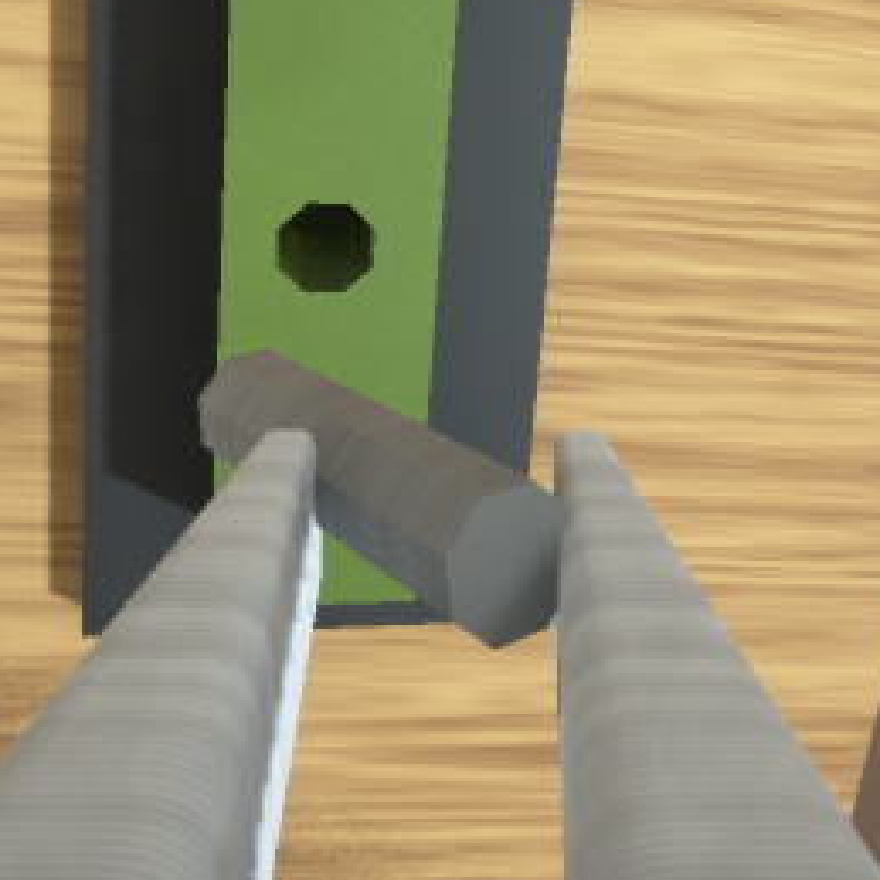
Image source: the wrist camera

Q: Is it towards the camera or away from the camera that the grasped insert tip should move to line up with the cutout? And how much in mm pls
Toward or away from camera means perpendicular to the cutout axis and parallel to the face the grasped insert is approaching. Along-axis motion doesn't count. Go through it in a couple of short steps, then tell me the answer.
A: Tip at (252, 407), cutout at (325, 248)
Gap along the axis ≈ 37.1 mm
Pushed straight in, it lands at (257, 228)
Its miss has a component of 23.6 px towards the camera
Scale that way ≈ 8.24 px/mm
Offset = 23.6 / 8.24 = 2.9 mm
So: 2.9 mm away
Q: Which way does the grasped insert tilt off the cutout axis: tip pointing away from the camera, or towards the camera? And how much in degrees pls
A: 15° away
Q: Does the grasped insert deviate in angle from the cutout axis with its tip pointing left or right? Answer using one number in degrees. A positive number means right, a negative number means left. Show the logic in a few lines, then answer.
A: Tip at (252, 407)
30 mm back along its center line: (422, 509)
If it were straight, that would be at (246, 650)
The difference has a component of 180.5 px right
At about 14.95 px/mm, that's 180.5 / 14.95 = 12.1 mm
Its back end leans asin(12.1 / 30) = 24° that way, so its tip points left
So: -24
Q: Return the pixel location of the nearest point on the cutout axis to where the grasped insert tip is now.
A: (340, 430)
